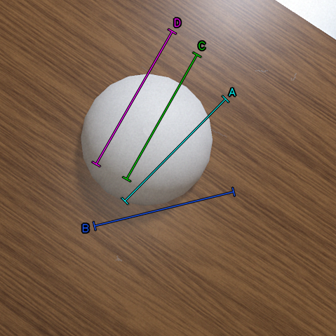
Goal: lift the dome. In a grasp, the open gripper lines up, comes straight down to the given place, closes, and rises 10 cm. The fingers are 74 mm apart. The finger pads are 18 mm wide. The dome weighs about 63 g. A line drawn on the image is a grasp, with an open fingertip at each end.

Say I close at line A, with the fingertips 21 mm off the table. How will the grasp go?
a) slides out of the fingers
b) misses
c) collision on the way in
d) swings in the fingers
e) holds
a
